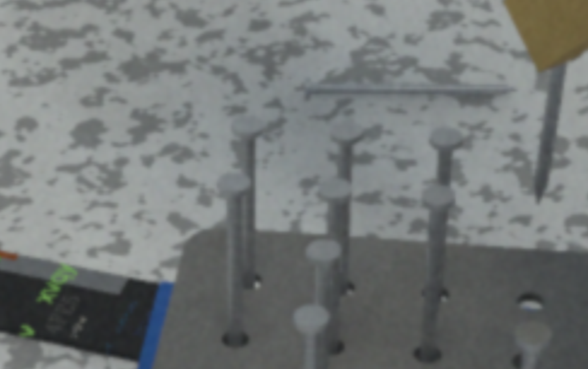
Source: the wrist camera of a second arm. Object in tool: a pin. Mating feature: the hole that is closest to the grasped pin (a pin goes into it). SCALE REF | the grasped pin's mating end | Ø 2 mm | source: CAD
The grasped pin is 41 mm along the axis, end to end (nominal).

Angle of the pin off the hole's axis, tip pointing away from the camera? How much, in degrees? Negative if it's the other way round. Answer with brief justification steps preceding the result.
If it were straight, the pin would be seen about 54° from end-on
It's seen about 61° from end-on
Its top leans 61 - 54 = 7° farther from the camera, so its tip points closer to the camera
Final answer: -7
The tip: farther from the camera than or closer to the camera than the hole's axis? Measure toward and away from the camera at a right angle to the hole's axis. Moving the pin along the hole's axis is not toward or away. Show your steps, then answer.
Tip at (537, 203), hole at (530, 301)
Gap along the axis ≈ 16.2 mm
Pushed straight in, it lands at (527, 296)
Its miss has a component of 4.6 px farther from the camera
Scale that way ≈ 4.38 px/mm
Offset = 4.6 / 4.38 = 1.1 mm
Final answer: farther
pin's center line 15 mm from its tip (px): (553, 105)
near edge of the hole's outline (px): (529, 309)
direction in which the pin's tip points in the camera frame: [0.00, 0.79, 0.62]
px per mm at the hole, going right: 7.2
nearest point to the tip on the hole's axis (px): (540, 208)
